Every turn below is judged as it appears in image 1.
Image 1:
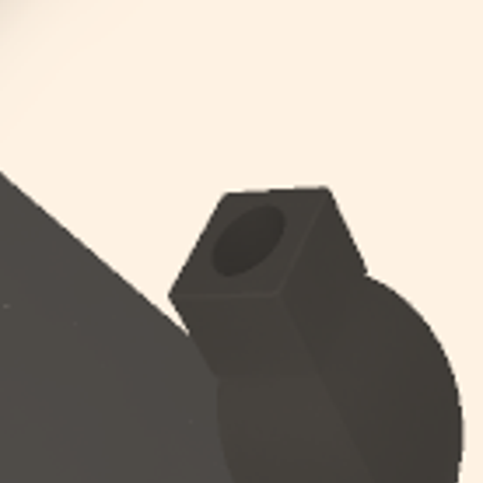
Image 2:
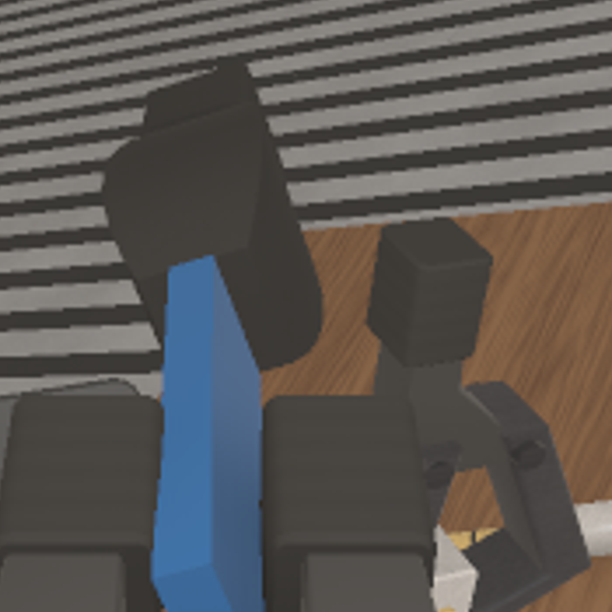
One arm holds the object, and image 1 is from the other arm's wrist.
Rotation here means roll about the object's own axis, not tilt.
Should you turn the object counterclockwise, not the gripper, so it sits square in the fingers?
Yes
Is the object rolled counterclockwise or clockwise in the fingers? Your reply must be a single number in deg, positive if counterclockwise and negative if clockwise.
-19
